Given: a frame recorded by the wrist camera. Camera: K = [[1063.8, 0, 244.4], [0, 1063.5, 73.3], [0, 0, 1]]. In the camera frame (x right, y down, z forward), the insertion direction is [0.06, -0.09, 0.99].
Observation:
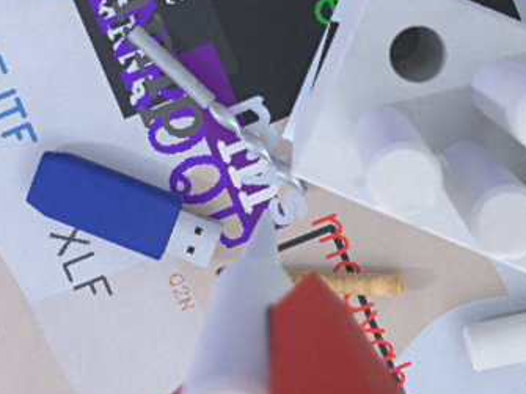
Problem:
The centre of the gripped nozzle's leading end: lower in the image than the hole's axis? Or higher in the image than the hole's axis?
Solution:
lower
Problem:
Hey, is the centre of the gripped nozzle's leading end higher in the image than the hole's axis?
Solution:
no
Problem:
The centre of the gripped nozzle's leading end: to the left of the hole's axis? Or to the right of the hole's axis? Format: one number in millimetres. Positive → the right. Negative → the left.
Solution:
-29
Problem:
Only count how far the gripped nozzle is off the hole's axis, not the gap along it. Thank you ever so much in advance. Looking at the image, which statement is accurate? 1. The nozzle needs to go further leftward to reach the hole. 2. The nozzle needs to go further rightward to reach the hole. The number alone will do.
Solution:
2
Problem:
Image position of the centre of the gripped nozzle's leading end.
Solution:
[267, 212]
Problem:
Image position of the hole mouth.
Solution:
[418, 54]
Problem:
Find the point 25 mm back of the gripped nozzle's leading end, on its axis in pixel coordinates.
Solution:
[262, 245]
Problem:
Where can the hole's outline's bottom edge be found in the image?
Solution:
[417, 83]
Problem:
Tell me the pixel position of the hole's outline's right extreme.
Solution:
[447, 54]
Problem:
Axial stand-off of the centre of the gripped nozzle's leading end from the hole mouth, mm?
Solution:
Can't tell exactly from nearly end-on: probably 4 to 26 mm. A look from the side would settle it.
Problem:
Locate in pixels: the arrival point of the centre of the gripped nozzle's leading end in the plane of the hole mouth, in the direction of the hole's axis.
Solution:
[269, 202]
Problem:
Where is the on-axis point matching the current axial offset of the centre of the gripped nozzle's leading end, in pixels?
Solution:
[423, 58]
